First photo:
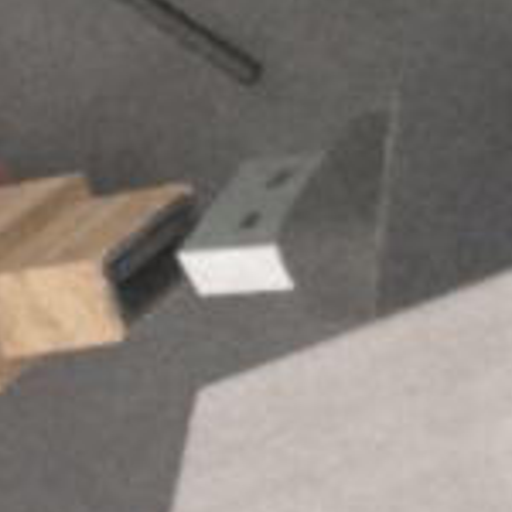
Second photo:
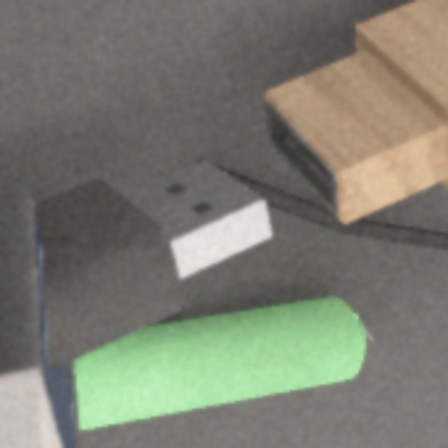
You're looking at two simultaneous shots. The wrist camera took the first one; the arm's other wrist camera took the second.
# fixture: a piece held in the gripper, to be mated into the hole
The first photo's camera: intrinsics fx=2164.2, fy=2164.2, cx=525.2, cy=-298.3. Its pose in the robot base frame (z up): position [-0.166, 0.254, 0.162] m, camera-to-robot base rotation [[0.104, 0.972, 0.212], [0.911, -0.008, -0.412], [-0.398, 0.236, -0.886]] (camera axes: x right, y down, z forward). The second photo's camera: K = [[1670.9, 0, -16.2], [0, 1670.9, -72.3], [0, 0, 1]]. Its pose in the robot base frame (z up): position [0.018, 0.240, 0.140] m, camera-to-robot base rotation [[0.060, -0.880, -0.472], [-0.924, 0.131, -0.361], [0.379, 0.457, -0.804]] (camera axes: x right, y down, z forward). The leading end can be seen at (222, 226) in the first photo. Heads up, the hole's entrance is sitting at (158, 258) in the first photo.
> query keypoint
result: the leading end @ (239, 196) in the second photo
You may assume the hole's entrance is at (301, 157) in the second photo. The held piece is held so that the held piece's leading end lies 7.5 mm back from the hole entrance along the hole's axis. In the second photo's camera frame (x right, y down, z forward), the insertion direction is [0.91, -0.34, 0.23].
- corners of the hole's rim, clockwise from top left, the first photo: (107, 266), (187, 200), (206, 251), (127, 320)
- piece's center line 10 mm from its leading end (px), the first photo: (318, 218)
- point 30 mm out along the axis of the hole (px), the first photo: (456, 209)
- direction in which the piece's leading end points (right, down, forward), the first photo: [-0.85, 0.19, 0.50]
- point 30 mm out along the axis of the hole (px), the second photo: (43, 269)
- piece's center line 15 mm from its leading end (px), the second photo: (114, 252)
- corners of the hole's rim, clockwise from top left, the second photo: (269, 108), (332, 174), (334, 209), (272, 142)
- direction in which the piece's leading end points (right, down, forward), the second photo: [0.89, -0.33, 0.30]
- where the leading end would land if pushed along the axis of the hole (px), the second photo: (301, 169)
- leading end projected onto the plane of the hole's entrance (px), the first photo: (152, 238)
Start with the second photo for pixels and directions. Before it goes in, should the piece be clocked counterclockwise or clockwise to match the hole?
clockwise
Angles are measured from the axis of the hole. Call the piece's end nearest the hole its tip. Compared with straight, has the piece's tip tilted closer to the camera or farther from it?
Farther from the camera.
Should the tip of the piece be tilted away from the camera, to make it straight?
No
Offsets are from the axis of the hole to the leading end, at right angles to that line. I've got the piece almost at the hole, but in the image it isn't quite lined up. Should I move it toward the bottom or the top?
top
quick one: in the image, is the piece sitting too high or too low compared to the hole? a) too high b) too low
b
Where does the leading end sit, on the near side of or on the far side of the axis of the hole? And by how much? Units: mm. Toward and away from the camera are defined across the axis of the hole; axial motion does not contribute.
far side, 1 mm
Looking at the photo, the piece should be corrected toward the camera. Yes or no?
Yes
